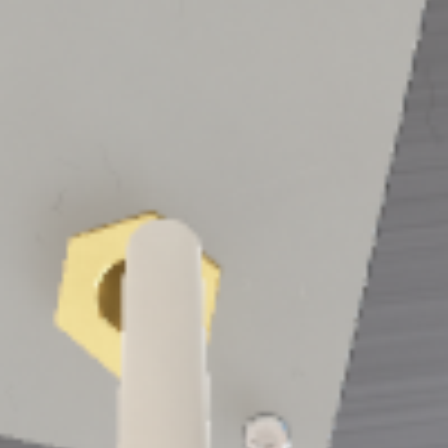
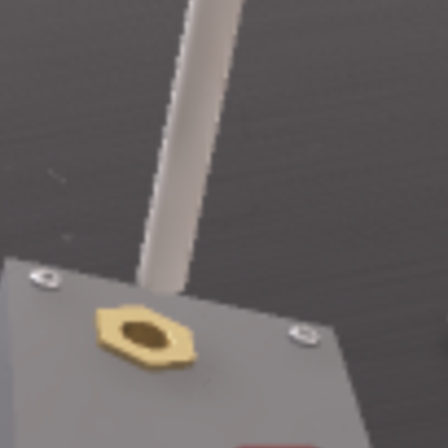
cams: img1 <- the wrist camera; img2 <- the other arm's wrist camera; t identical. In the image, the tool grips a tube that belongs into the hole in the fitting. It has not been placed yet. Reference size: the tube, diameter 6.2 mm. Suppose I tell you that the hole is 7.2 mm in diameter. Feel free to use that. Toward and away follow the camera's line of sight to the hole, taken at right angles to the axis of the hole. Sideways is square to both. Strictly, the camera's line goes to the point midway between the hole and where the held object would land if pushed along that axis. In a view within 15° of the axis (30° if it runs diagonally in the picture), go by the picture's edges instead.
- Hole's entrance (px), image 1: (136, 297)
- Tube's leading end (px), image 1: (163, 255)
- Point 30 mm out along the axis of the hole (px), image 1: (81, 410)
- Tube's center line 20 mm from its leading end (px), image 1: (163, 332)
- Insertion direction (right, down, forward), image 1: [0.13, -0.36, 0.93]
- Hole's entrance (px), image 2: (146, 334)
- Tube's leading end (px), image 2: (161, 281)
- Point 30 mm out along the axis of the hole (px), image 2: (213, 145)
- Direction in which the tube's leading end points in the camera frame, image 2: [-0.10, 0.85, 0.51]
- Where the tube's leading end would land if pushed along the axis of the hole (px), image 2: (132, 362)
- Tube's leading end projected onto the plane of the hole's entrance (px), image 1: (183, 213)
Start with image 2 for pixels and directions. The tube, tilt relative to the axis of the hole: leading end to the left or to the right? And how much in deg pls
Right, 7°
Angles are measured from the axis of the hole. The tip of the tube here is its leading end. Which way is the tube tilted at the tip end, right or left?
Right
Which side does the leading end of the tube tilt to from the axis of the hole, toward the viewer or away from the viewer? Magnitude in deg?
Away, 3°
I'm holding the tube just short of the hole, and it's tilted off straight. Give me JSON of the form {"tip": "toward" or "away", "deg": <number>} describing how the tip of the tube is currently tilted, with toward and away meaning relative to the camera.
{"tip": "away", "deg": 3}
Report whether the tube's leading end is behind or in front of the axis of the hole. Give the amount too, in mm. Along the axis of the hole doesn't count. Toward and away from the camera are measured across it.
In front, 8.8 mm
